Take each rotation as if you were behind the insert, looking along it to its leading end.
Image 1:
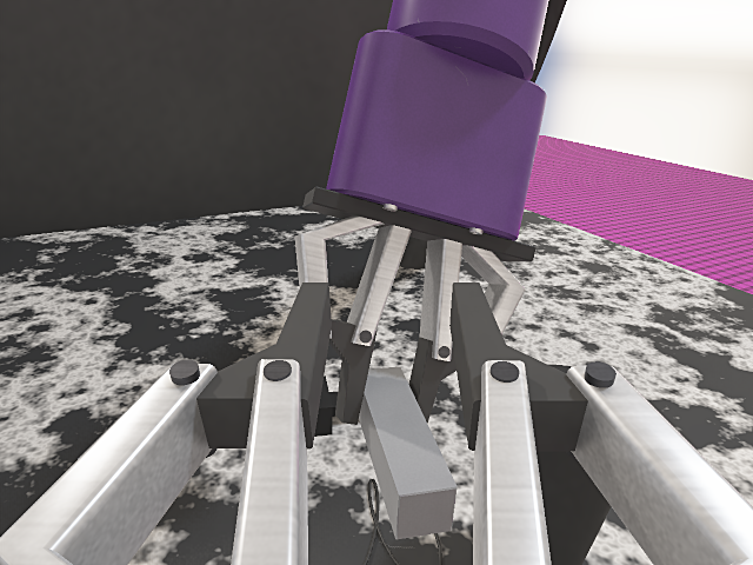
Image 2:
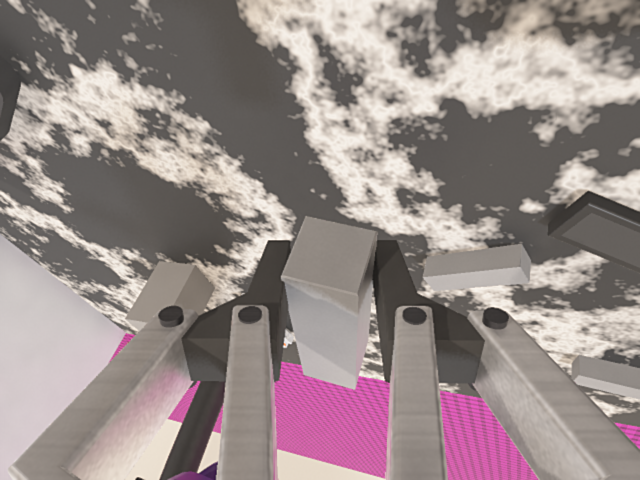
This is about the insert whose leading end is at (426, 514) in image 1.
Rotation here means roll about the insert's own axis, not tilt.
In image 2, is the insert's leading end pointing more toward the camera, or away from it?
away
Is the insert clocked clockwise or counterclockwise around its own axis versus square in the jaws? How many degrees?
clockwise, 16°
